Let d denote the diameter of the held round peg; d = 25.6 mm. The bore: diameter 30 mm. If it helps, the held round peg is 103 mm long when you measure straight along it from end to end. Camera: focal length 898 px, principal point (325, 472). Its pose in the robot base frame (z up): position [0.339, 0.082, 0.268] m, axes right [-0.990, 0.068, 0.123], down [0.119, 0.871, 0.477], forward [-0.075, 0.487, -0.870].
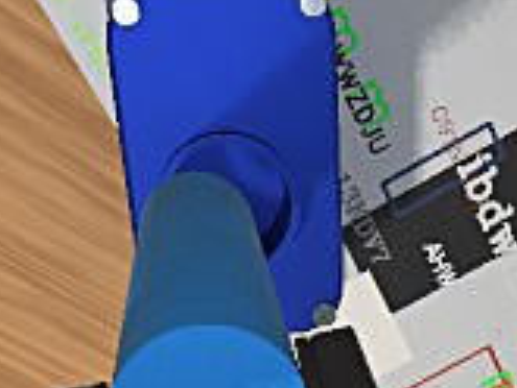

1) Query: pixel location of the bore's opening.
(228, 209)

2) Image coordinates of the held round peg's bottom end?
(197, 229)

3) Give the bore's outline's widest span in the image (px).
129 px

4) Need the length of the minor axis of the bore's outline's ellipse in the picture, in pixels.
125 px

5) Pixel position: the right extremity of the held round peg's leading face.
(254, 227)

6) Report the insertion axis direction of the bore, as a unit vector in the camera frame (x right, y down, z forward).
[-0.12, -0.48, 0.87]

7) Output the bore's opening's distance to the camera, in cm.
22.4 cm

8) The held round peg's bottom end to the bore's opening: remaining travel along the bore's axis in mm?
Can't tell exactly when looking along the axis: about 0 to 16 mm. A side view would help.

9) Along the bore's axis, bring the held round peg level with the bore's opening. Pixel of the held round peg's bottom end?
(197, 217)

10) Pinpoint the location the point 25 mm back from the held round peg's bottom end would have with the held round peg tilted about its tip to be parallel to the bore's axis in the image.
(197, 259)

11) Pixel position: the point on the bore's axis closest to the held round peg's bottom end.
(230, 221)

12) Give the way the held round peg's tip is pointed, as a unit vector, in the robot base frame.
[0.02, 0.00, -1.00]

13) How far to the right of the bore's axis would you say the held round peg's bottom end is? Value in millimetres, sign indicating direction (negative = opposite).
-7

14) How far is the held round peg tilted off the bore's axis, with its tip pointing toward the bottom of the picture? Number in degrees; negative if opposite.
0.2

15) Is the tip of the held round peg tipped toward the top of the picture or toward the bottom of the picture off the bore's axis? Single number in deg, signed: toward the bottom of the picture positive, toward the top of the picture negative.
0.2

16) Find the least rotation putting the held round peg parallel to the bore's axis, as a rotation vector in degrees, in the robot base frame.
[0, 1, 0]

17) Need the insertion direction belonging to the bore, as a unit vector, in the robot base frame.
[0.00, 0.00, -1.00]

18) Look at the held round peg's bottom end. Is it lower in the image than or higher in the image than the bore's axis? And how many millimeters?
lower, 2 mm

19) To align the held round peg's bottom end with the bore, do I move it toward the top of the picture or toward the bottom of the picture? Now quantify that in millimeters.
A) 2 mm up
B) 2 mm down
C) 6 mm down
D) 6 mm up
A

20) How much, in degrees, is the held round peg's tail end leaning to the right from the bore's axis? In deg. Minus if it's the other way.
1.0
